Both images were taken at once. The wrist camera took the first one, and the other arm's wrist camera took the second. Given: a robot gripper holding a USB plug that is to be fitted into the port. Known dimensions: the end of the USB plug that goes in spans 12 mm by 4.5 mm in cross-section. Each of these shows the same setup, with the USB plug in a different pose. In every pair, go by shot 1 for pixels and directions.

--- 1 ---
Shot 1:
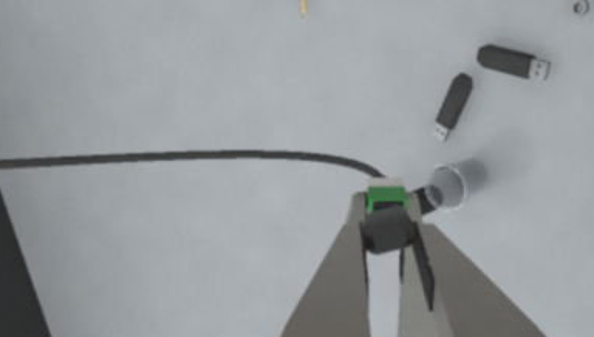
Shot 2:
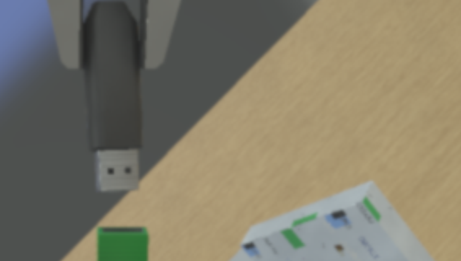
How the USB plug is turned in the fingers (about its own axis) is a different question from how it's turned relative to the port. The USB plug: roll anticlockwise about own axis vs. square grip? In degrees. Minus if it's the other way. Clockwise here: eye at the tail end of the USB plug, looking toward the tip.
+14
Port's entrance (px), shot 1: (388, 206)
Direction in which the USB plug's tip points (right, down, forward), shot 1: [0.05, -0.17, 0.98]

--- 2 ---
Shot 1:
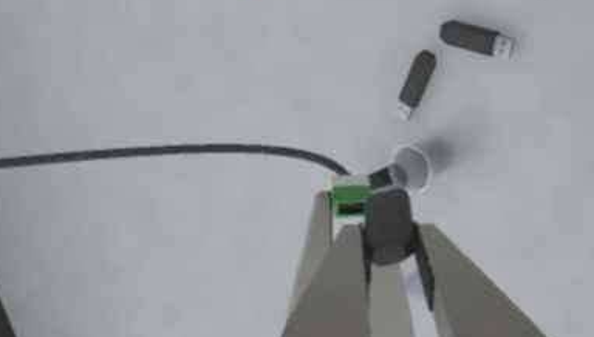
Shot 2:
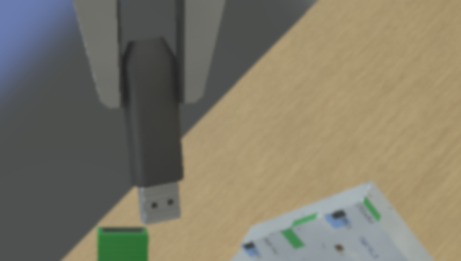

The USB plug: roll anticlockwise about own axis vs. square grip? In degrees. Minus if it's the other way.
+17
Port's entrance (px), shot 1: (354, 208)
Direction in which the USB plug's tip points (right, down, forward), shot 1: [0.06, -0.46, 0.89]

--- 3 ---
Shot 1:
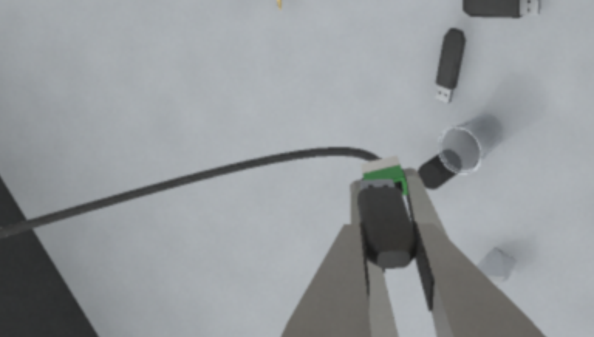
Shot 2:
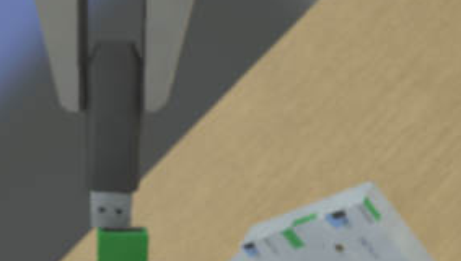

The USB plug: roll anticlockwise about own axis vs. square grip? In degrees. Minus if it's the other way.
0
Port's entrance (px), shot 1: (386, 190)
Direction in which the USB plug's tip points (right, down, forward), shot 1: [-0.05, -0.52, 0.85]

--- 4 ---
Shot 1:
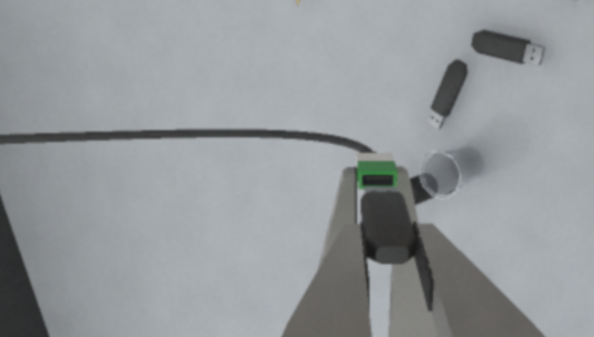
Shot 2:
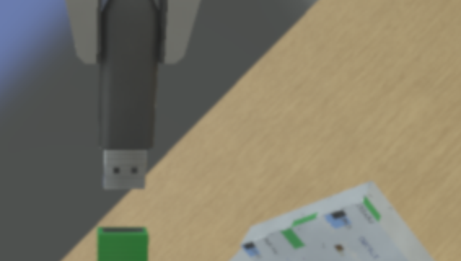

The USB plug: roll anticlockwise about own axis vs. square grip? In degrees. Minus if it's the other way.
0
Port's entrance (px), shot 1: (377, 180)
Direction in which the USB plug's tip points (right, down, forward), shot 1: [-0.01, -0.45, 0.89]

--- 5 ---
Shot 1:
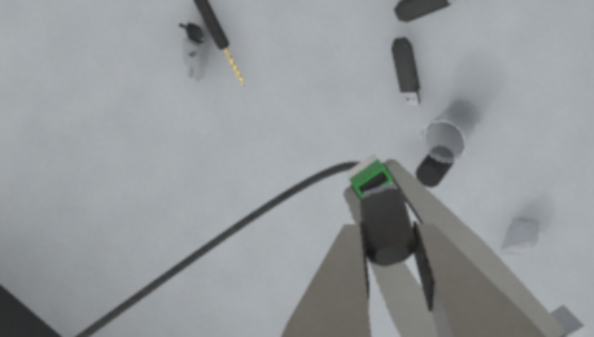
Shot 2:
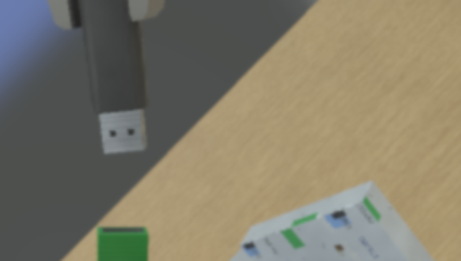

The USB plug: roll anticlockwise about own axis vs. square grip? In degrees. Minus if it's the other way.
+18
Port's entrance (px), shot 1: (373, 183)
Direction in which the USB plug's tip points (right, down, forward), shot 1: [-0.01, -0.45, 0.89]
